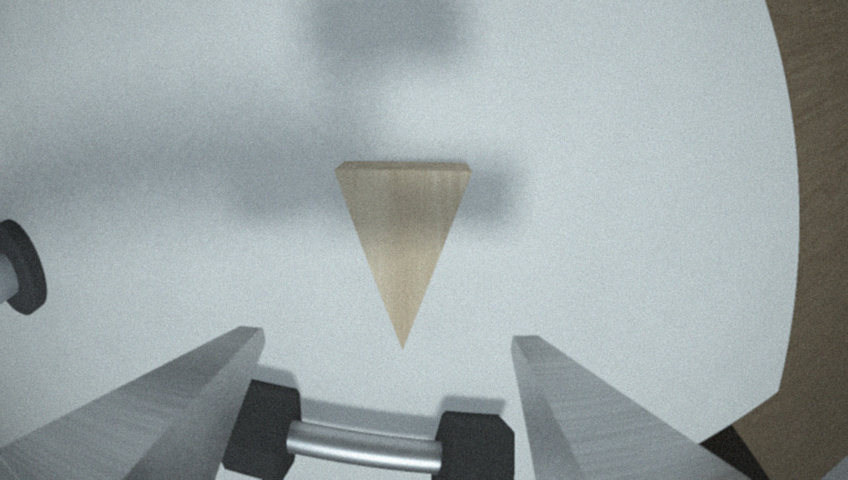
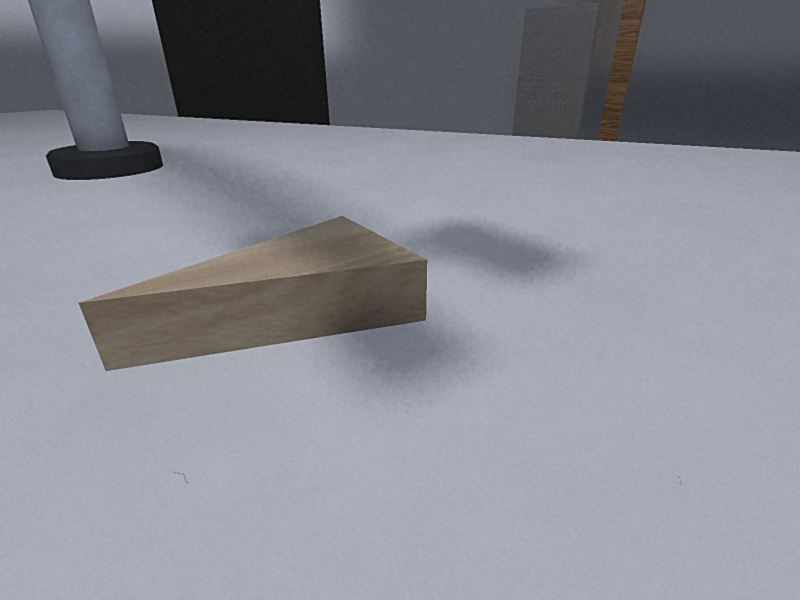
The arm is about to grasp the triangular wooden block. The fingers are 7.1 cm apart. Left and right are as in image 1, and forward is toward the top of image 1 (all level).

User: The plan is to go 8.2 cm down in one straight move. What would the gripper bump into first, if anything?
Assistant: Nothing
